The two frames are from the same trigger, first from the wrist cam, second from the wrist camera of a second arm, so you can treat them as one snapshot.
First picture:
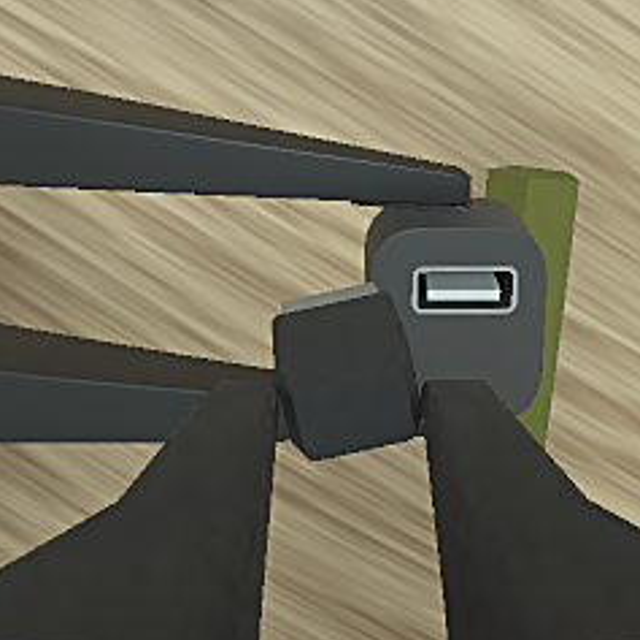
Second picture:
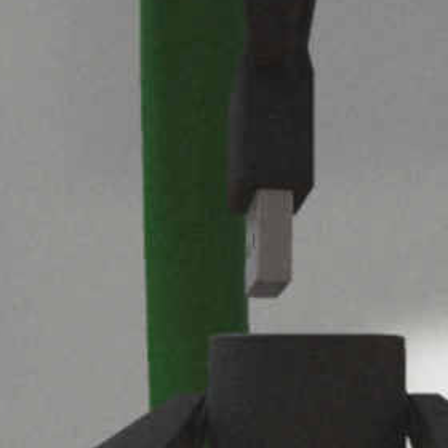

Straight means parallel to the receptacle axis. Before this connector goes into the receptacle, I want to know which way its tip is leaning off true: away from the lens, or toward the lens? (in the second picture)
Toward the lens
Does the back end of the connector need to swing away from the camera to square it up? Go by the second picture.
No
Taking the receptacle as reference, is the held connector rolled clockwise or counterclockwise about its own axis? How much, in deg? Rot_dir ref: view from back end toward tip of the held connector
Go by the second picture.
counterclockwise, 12°
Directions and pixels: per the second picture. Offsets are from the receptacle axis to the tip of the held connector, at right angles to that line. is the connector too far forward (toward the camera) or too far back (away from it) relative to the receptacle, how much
too far forward, 18 mm
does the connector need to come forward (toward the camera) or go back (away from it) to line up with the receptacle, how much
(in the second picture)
back, 18 mm
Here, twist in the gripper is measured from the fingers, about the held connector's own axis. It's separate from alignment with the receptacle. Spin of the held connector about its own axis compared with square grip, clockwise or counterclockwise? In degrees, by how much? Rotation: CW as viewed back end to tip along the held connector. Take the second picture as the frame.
counterclockwise, 12°
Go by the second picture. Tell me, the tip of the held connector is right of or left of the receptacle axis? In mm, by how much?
left, 1 mm
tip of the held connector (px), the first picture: x=331, y=307
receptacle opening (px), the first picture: x=465, y=290
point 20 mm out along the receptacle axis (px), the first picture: x=482, y=344
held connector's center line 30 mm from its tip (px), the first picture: x=351, y=401
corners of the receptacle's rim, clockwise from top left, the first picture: x=417, y=271, x=513, y=271, x=511, y=308, x=416, y=309
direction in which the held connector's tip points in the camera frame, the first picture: [-0.08, -0.20, 0.98]
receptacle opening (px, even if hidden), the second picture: x=271, y=339
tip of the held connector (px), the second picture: x=267, y=290
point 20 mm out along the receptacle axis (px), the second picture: x=272, y=207
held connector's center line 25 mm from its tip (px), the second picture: x=269, y=109
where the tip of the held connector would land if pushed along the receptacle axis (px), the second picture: x=267, y=330
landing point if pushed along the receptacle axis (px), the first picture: x=331, y=294
